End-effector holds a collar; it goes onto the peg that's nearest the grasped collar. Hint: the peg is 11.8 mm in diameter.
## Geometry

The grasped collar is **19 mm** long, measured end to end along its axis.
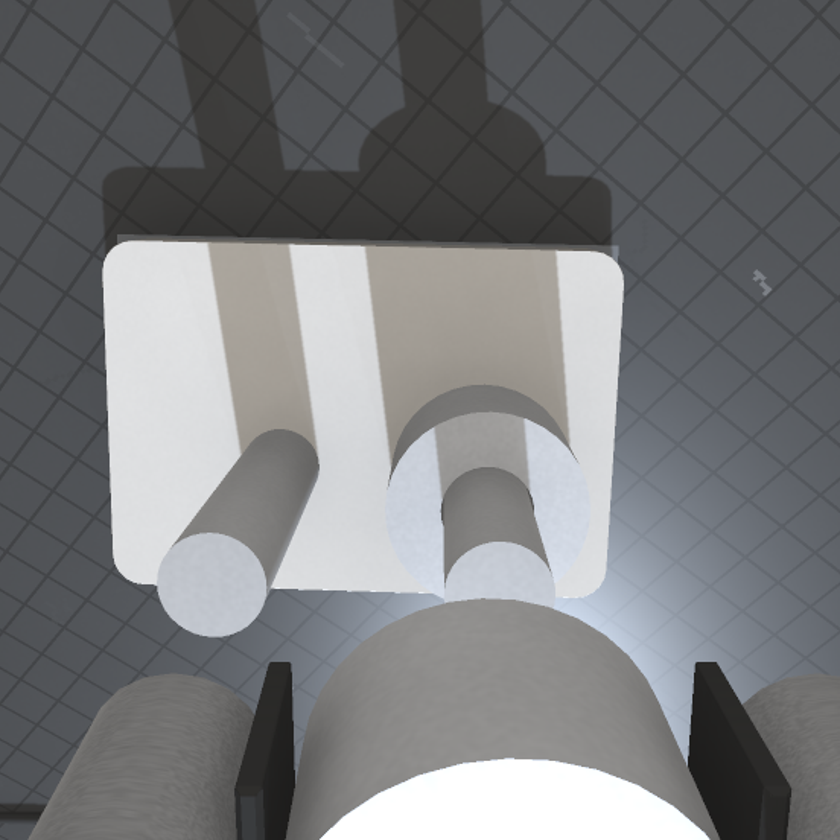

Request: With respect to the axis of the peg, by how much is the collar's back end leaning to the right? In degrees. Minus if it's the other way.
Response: 1

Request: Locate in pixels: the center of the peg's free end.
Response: [499, 594]

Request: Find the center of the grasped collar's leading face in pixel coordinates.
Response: [485, 765]

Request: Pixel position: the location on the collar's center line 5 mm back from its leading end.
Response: [490, 809]

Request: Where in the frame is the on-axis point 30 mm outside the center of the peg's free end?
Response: [523, 750]

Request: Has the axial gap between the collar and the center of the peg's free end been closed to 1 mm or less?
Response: no

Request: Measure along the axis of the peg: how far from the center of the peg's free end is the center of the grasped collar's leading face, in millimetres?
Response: 31.8 mm

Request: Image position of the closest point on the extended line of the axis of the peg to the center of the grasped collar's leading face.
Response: [525, 764]

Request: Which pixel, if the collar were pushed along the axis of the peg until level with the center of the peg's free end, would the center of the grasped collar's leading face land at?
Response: [471, 595]

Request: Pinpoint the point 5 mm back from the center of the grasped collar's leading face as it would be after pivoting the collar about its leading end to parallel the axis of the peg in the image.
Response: [488, 806]
